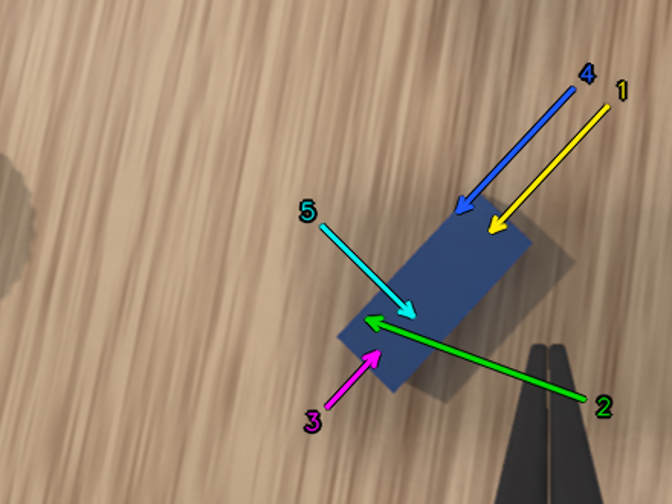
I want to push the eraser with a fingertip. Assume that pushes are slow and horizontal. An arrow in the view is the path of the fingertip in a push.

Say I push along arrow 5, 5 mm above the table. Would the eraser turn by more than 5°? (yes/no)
yes
